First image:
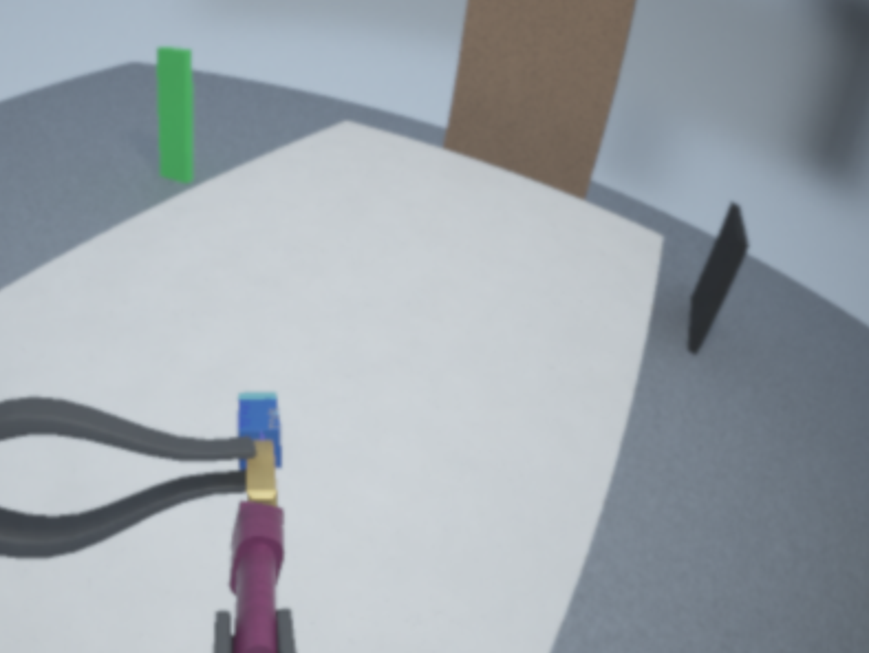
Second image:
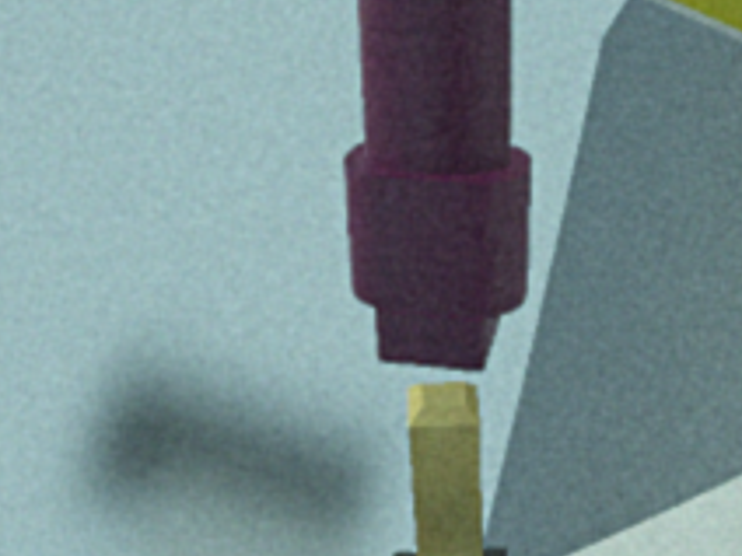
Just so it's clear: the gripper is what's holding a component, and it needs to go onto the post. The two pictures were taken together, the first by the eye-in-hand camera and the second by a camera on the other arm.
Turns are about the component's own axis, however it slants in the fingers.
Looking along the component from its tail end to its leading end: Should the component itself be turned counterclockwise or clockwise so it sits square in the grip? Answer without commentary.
Counterclockwise
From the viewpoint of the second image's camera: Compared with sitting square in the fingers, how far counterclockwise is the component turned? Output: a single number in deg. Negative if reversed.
-13
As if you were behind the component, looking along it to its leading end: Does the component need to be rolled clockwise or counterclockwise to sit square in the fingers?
Counterclockwise
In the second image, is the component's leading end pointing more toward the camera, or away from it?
Away
